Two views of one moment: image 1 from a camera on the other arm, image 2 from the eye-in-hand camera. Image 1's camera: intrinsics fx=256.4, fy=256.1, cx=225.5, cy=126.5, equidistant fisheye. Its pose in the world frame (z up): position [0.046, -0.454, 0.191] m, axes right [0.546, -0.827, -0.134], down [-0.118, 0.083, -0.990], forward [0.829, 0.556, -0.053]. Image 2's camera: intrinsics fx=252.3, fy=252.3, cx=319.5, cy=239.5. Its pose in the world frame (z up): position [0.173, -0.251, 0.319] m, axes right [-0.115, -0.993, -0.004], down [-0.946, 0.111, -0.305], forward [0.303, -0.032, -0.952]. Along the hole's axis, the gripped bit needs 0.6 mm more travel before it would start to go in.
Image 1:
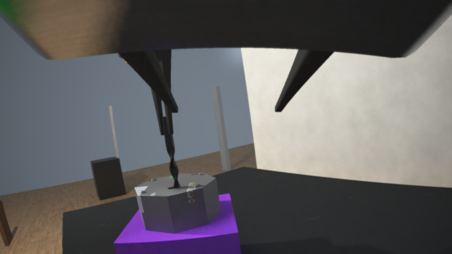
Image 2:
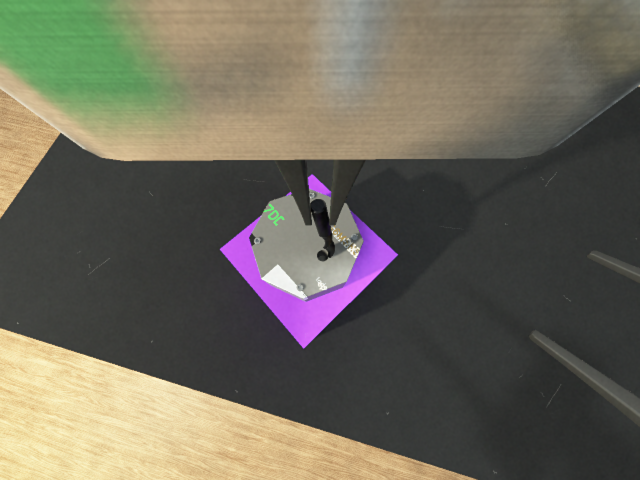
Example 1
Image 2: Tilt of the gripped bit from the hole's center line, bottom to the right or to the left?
Right

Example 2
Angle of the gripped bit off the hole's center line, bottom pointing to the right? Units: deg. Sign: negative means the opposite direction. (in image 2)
7

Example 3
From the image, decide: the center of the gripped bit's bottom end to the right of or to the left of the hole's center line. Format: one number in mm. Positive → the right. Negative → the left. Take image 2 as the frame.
6.3

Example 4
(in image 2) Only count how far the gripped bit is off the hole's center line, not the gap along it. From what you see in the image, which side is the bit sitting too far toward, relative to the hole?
The right

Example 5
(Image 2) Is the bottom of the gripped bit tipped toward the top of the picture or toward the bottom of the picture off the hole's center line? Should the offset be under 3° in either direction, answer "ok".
Down

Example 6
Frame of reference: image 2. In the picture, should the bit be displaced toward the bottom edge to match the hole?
Yes

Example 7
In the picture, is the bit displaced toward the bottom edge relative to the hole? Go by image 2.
No
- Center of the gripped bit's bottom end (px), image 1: (177, 187)
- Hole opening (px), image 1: (171, 187)
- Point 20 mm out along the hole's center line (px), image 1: (168, 169)
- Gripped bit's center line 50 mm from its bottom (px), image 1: (169, 139)
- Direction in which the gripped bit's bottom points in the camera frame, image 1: [0.17, 0.98, -0.10]
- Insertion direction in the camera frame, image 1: [0.13, 0.99, 0.05]
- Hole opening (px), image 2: (322, 255)
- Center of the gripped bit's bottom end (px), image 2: (330, 252)
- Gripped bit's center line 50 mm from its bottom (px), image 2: (323, 225)
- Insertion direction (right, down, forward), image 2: [0.00, 0.30, 0.95]
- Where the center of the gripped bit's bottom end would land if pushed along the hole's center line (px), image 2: (330, 252)
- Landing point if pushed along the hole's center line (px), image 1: (177, 187)
